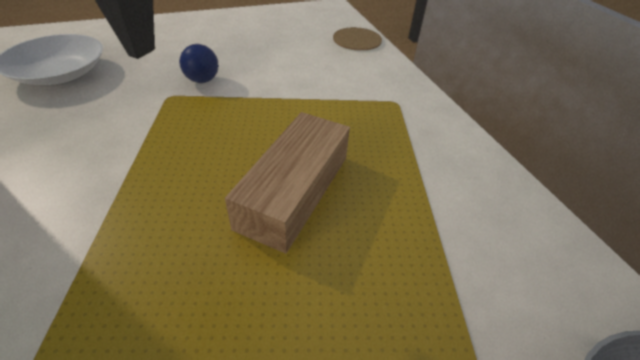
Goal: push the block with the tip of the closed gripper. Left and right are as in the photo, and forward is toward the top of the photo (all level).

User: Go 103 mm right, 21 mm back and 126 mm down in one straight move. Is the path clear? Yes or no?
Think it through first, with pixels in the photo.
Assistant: Path of the gripper's tip: [142, 54] to [287, 198]
Height above the table: 163 mm to 37 mm
After 152 mm, a finger hits the block at [275, 194].
Answer: No
